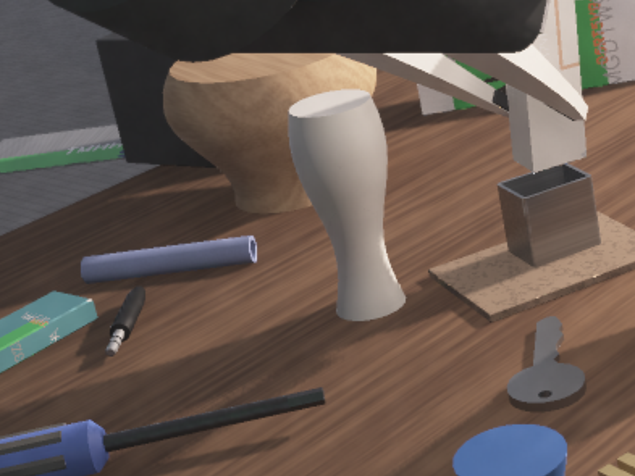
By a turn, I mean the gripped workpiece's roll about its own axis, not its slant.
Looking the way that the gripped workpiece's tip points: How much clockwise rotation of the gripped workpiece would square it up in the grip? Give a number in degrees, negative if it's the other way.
-28
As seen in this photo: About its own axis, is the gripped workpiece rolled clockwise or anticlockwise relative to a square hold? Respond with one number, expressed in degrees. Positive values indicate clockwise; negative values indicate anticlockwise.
28
